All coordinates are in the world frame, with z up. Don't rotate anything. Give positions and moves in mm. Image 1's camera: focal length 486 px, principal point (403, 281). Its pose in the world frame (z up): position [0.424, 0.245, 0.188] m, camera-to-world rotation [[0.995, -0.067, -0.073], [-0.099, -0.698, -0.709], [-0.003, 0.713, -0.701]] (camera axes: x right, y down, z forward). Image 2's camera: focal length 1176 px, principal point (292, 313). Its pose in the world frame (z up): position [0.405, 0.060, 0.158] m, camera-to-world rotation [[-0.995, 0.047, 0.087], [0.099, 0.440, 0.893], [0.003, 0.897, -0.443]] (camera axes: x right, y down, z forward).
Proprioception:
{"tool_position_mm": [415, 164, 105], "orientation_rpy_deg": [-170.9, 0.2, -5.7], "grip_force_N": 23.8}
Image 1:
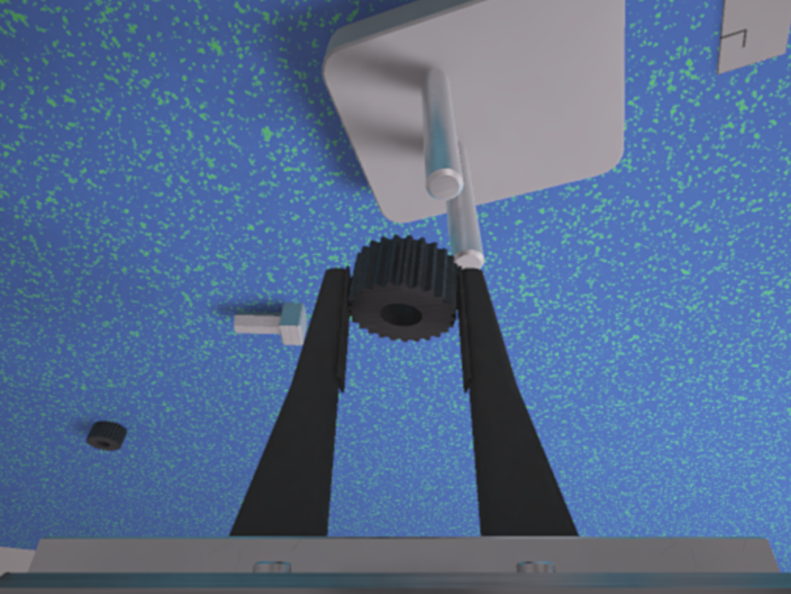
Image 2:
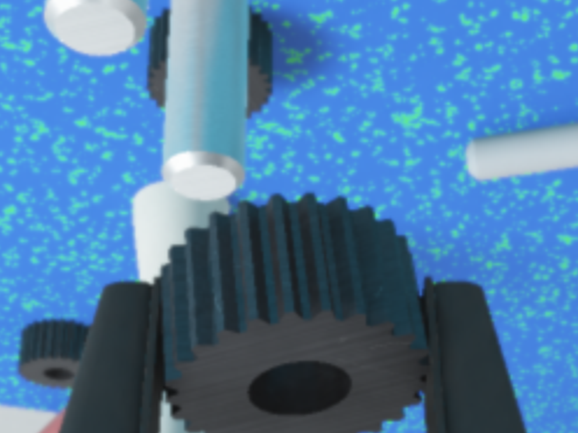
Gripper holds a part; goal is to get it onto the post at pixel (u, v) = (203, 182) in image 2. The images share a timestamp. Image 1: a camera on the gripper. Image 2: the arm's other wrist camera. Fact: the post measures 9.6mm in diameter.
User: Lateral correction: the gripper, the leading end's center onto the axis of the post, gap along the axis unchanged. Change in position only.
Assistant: [11, 10, 0]

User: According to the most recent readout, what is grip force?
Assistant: 23.8 N
